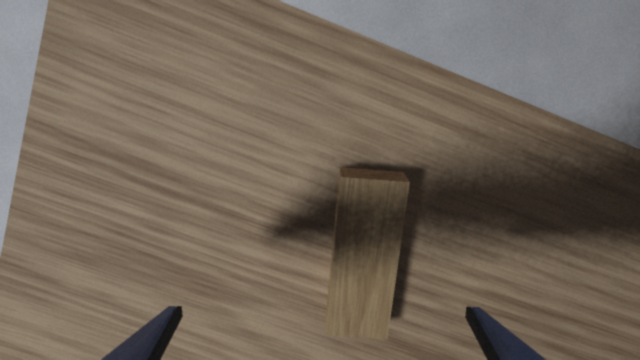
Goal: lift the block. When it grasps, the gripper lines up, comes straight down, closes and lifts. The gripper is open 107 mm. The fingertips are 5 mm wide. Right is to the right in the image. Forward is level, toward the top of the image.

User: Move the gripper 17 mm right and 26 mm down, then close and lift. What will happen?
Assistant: The fingers miss it, and close on air.

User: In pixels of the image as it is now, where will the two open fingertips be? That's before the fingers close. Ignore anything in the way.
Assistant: [238, 275] and [484, 276]

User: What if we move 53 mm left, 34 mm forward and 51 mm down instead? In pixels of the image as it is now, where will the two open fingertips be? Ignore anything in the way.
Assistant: [96, 183] and [325, 183]

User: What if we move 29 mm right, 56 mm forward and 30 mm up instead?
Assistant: [233, 200] and [625, 201]

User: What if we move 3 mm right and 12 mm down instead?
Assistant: [197, 294] and [462, 294]

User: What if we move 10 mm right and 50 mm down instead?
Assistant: [234, 251] and [454, 252]
